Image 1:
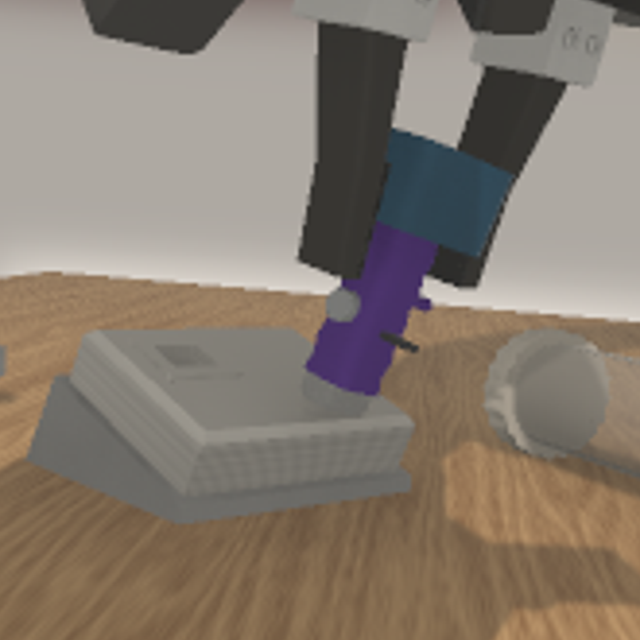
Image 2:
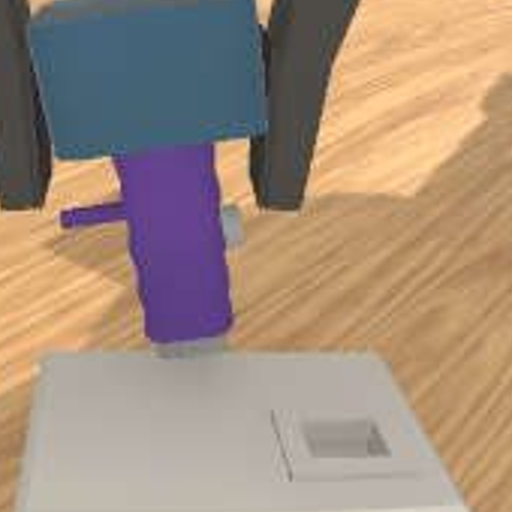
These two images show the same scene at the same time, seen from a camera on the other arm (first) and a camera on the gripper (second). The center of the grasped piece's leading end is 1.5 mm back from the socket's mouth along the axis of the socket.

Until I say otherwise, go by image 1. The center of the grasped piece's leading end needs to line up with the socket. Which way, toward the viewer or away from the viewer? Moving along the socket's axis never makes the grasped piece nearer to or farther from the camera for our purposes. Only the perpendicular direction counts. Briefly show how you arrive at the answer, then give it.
Image 1: tip at (330, 406), socket at (186, 355)
Image 2: tip at (192, 342), socket at (344, 437)
Let g be the gap along the axis, d the offset away from image 1's camera, and s the offset to the right in image 1
s ≈ 32.6 mm
In image 1 it looks -0.3 mm out along the axis: 0.92 g + 0.39 d - 0.03 s = -0.3
In image 2 it looks 10.0 mm out along the axis: 0.82 g - 0.52 d + 0.24 s = 10.0
Solving: g = 1.5 mm, d = -1.8 mm
=> away
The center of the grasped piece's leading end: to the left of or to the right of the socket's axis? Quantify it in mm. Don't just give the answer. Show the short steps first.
Tip at (330, 406), socket at (186, 355)
Gap along the axis ≈ 1.5 mm
Pushed straight in, it lands at (328, 412)
Its miss has a component of 152.5 px to the right
Scale that way ≈ 4.68 px/mm
Offset = 152.5 / 4.68 = 32.6 mm
=> 32.6 mm right
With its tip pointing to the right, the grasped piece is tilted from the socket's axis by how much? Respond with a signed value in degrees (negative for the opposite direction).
-2
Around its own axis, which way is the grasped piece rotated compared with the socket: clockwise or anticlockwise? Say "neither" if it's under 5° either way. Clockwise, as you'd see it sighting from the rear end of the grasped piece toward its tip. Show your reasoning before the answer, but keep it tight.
Across its tip, its midline runs from (318, 399) to (342, 413)
Matched to the socket, that would run from (318, 398) to (343, 413)
So it's rolled about 2° clockwise
=> neither
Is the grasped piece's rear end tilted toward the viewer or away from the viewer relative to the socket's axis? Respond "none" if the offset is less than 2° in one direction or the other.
away
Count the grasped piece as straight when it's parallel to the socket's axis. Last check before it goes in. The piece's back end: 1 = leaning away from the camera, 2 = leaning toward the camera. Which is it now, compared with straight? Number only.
1
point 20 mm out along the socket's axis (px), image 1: (213, 273)
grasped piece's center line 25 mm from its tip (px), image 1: (375, 297)
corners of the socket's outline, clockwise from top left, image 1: (152, 346), (195, 345), (220, 365), (176, 367)
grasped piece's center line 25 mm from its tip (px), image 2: (173, 213)
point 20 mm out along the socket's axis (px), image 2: (370, 317)
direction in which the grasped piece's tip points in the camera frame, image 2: [0.15, 0.77, 0.62]
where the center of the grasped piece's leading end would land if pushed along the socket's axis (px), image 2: (191, 350)
